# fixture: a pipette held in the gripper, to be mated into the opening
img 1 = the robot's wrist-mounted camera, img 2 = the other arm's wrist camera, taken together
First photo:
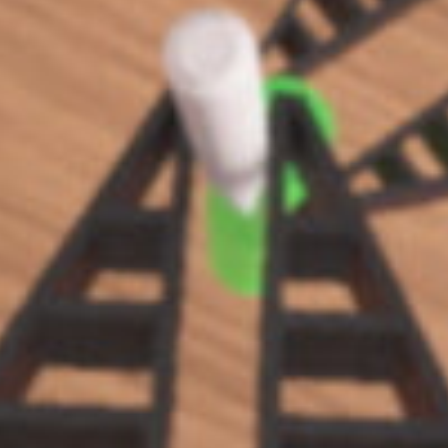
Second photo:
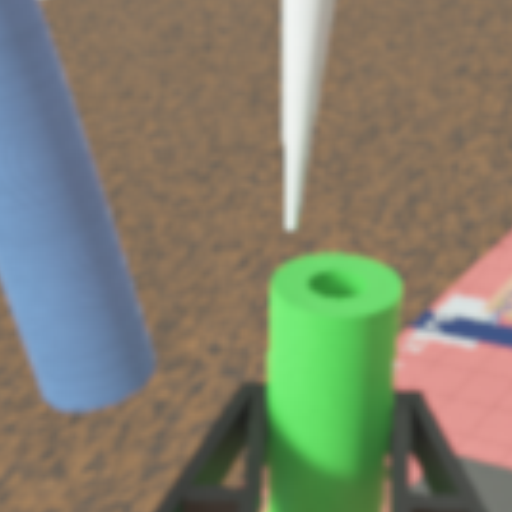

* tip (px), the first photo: (246, 209)
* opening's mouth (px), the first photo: (279, 132)
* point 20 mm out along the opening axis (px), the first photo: (287, 95)
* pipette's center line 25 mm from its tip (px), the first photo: (237, 170)
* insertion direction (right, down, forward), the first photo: [-0.06, 0.33, 0.94]
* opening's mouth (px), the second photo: (337, 284)
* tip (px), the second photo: (291, 227)
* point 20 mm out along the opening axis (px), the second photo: (346, 88)
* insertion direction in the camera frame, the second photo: [-0.07, 0.89, 0.46]
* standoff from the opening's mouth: 0.0018 m
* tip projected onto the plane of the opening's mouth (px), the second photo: (291, 243)
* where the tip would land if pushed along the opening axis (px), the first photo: (245, 211)

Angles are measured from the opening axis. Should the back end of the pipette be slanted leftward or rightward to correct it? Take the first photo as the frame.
It should be slanted rightward.

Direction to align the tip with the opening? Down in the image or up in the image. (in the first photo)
up

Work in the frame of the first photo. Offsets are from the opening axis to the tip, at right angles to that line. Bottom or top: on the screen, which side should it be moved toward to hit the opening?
top
